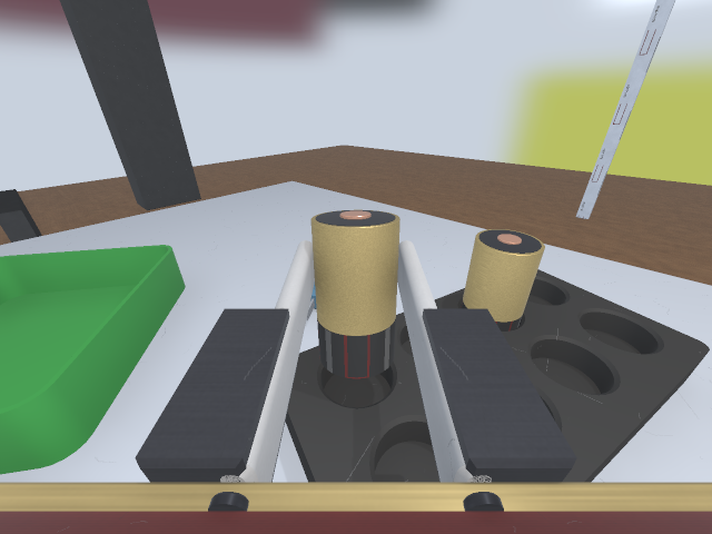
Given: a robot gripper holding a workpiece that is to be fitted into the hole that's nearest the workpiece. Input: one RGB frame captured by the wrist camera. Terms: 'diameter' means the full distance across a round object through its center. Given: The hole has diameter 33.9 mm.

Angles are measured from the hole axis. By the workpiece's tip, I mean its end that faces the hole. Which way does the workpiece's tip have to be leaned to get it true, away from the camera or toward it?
Away
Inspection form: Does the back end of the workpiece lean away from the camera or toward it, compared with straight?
The back end leans 9° away from the camera.
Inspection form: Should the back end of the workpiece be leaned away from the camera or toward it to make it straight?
The back end should be leaned 9° toward the camera.
